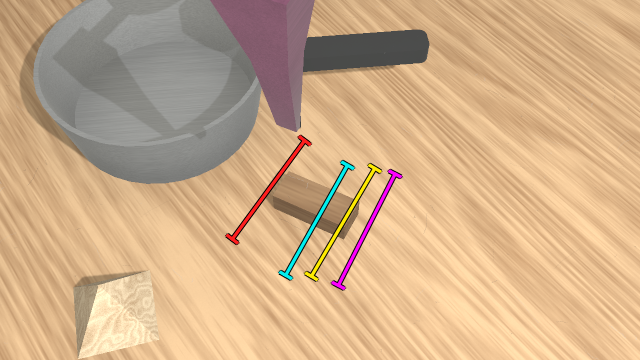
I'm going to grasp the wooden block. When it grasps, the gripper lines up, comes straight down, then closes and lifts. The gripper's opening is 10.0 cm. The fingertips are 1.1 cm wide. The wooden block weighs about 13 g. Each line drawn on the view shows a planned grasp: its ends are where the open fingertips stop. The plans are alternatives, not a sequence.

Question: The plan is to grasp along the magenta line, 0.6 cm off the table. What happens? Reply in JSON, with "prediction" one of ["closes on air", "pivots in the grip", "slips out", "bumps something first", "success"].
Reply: {"prediction": "closes on air"}

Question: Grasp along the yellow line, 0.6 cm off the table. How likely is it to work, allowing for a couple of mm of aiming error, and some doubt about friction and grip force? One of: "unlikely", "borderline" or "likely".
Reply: likely

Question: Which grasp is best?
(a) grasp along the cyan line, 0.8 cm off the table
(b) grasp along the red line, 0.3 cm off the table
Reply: (a)
